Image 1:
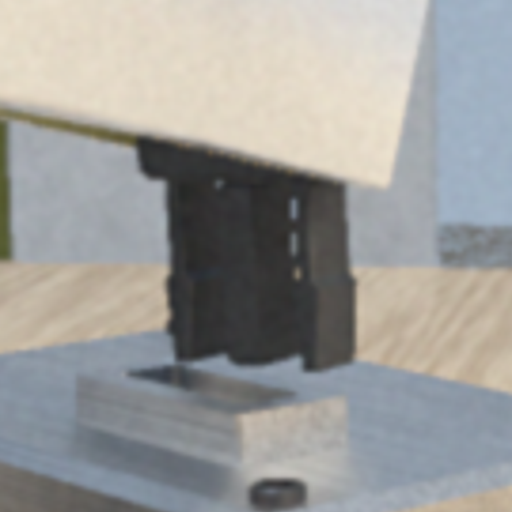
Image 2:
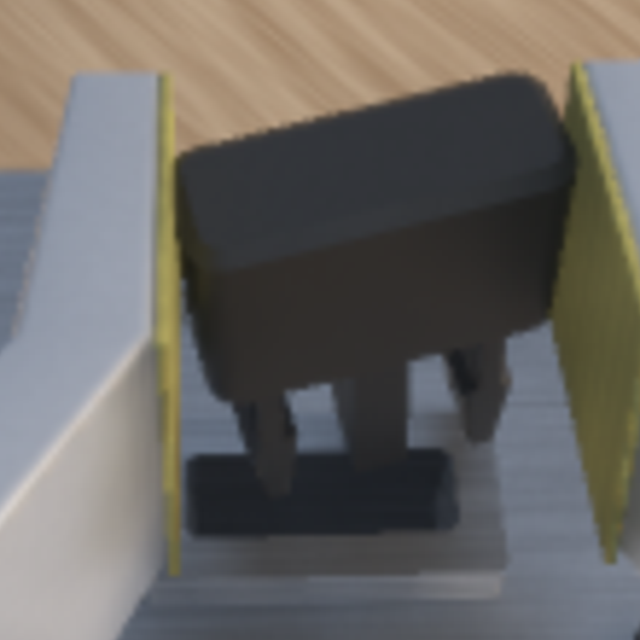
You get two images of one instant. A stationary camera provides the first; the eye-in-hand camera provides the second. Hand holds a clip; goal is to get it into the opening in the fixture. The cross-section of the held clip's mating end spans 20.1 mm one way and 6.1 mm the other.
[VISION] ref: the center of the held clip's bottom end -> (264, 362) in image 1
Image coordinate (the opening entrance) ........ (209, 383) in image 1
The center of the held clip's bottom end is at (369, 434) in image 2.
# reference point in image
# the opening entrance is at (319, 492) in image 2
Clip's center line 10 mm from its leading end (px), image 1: (258, 262)
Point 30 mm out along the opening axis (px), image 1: (202, 81)
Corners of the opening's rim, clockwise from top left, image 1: (118, 373), (176, 364), (303, 394), (244, 405)
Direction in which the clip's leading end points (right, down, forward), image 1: [0.03, 0.99, 0.12]
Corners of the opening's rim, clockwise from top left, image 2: (182, 455), (452, 448), (461, 531), (183, 538)
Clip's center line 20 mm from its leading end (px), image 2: (370, 303)
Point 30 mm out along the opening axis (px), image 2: (334, 291)
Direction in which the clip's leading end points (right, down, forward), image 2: [0.06, 0.56, 0.83]
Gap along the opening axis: 2 mm
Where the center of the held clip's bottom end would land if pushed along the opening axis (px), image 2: (368, 446)
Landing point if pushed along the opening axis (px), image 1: (264, 384)
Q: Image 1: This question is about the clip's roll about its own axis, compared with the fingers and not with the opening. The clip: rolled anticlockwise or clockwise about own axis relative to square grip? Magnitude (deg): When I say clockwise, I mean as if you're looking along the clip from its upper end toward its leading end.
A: 13° anticlockwise
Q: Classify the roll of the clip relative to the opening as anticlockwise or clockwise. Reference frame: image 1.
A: Anticlockwise
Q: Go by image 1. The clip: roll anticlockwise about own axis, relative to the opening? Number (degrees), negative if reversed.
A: 13
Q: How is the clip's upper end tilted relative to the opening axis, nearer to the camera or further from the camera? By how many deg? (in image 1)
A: 2° further
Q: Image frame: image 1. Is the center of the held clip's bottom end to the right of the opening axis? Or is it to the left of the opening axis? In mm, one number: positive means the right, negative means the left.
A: 5
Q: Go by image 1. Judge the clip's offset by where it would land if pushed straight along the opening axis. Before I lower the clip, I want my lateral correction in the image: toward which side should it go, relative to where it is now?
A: The left.
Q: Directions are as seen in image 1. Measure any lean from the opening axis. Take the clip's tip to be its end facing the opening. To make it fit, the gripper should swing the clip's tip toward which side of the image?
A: Left
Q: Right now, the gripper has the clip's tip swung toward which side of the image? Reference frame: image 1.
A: Right
